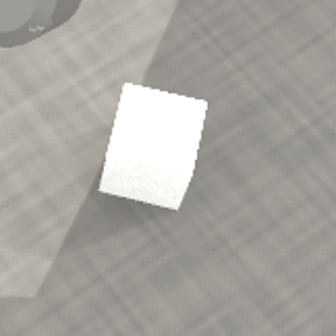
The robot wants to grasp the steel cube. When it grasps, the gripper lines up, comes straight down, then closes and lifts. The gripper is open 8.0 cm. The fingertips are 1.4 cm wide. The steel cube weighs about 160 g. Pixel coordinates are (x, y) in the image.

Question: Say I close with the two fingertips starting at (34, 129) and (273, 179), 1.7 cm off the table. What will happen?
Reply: It's held firmly, and lifts cleanly.
